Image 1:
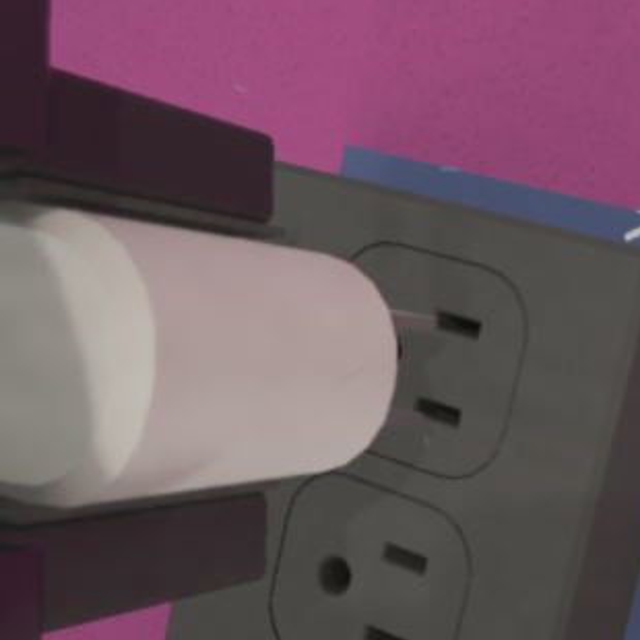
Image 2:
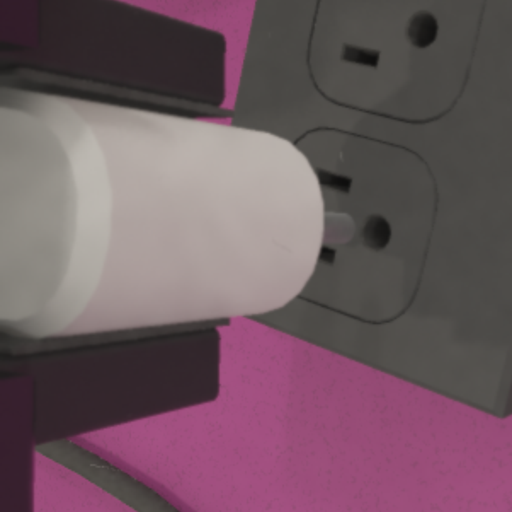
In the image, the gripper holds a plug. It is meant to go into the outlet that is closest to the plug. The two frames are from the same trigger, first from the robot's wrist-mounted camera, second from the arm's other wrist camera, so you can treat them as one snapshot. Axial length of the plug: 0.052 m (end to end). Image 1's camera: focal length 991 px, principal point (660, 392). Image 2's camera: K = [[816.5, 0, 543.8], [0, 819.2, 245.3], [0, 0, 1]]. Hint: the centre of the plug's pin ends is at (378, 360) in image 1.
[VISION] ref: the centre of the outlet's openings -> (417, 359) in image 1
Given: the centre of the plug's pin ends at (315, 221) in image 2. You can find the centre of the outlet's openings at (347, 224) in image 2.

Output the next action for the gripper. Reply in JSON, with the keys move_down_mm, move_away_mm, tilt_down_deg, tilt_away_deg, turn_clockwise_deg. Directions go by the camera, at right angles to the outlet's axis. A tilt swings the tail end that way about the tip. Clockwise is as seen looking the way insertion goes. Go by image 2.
{"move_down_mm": 0.3, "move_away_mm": 0.1, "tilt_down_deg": 0, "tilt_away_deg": 0, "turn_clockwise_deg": 4}
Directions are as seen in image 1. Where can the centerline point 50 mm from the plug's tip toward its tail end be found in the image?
(26, 352)
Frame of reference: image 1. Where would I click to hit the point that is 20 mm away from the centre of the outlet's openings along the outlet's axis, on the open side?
(323, 356)
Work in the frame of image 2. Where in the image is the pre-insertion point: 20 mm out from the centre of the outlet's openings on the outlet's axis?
(266, 221)
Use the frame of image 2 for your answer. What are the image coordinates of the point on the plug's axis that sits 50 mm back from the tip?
(12, 211)
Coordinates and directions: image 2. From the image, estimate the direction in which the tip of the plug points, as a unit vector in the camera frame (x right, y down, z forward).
[0.39, -0.01, 0.92]
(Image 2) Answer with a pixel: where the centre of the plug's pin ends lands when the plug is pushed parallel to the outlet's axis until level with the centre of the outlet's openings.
(348, 222)
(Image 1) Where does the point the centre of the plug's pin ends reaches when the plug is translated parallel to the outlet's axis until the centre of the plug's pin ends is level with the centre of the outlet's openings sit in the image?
(416, 360)
